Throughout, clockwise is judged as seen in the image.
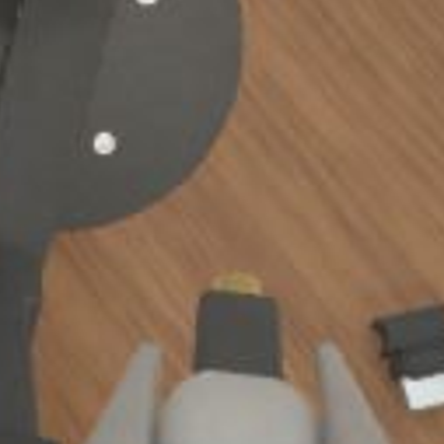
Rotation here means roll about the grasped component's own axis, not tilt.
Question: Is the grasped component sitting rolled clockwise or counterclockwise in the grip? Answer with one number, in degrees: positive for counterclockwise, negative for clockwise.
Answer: -8

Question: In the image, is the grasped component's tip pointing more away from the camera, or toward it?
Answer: Away

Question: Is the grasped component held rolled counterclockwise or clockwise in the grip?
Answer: Clockwise
